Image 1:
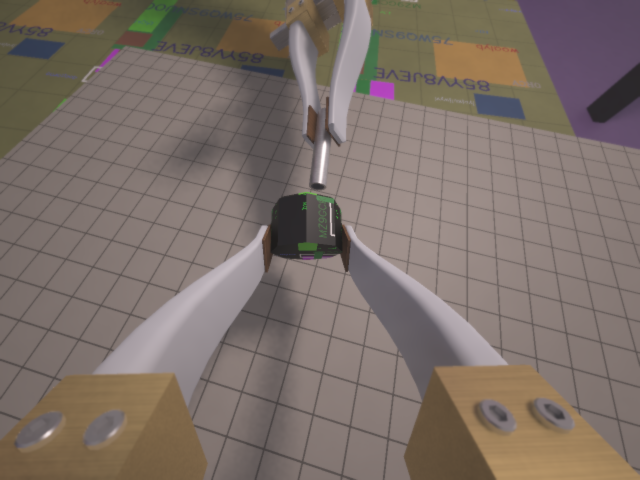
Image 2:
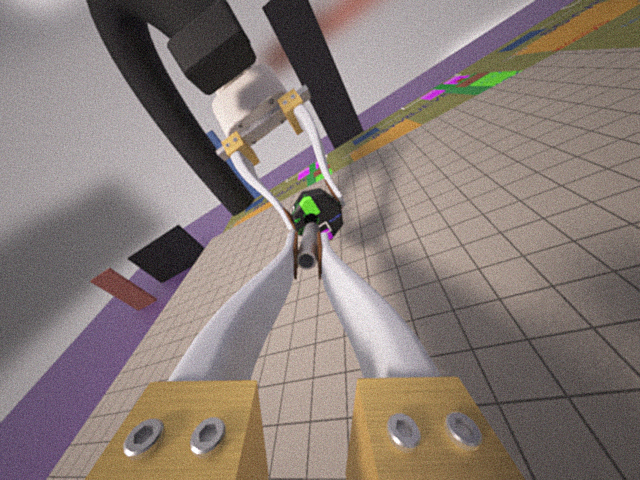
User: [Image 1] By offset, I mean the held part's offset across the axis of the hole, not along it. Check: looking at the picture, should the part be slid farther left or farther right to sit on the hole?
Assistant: Farther left
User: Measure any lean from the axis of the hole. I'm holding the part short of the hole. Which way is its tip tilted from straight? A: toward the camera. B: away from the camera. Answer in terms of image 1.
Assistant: B
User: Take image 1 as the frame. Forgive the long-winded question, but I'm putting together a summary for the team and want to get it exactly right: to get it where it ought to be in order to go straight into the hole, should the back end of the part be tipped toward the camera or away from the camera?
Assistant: Away
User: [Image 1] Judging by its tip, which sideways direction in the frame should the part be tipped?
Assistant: Right
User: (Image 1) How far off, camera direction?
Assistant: 2 mm too far from the camera.
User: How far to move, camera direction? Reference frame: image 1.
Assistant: 2 mm toward the camera.
